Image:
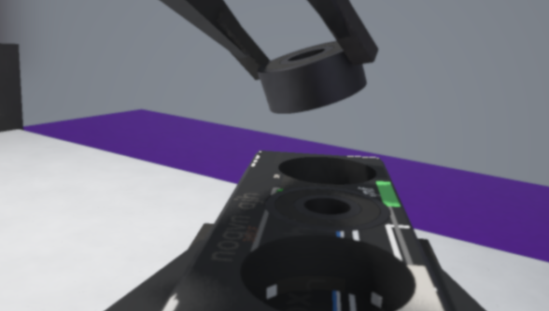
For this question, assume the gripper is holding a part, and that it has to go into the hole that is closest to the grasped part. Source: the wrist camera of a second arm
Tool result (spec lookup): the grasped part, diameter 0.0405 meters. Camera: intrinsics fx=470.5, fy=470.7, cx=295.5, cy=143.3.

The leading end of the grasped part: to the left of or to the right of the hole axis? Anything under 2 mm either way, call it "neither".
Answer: Left

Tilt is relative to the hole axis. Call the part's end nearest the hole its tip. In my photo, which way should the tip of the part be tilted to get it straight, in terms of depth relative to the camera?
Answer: Toward the camera

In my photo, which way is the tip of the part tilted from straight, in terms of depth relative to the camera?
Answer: Away from the camera

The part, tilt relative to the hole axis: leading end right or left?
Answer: Right

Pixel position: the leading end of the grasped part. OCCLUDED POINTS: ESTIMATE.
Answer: (317, 94)

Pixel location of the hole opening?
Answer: (327, 169)

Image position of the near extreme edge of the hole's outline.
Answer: (327, 184)

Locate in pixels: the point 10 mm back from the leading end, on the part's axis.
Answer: (311, 71)

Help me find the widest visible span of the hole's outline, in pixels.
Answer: 99 px

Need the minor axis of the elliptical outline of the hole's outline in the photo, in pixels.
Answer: 27 px

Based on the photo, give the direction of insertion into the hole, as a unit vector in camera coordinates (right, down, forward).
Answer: [-0.05, 0.97, 0.23]

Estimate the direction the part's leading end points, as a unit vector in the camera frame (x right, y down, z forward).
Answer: [0.28, 0.91, 0.32]

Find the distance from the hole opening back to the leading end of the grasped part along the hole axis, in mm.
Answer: 30 mm

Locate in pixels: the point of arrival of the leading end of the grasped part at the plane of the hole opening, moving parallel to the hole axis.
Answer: (313, 167)

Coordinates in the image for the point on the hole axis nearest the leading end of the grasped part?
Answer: (332, 96)
